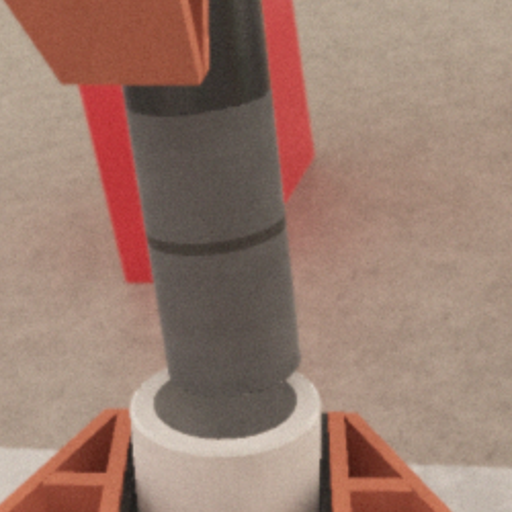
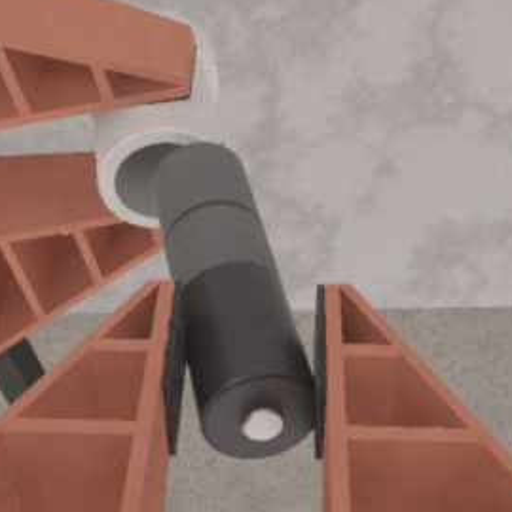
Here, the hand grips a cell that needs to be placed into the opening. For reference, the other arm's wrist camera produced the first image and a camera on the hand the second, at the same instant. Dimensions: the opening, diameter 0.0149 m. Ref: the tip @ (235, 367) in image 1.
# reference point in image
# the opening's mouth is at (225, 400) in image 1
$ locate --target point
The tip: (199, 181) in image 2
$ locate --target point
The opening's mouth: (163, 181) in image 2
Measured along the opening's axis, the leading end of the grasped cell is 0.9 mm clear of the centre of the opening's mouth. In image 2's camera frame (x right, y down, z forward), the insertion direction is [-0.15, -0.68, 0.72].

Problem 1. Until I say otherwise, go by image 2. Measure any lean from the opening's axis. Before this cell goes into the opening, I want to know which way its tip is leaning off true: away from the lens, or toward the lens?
Away from the lens
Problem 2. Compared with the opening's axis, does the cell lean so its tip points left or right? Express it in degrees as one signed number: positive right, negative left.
-2.8
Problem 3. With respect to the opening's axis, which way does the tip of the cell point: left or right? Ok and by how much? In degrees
Left, 2.8 degrees
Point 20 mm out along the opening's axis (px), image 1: (219, 220)
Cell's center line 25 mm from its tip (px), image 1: (204, 140)
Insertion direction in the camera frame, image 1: [0.02, 0.88, 0.48]
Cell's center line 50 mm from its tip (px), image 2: (261, 418)
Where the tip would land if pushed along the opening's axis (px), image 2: (198, 177)
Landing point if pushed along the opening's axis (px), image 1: (235, 374)
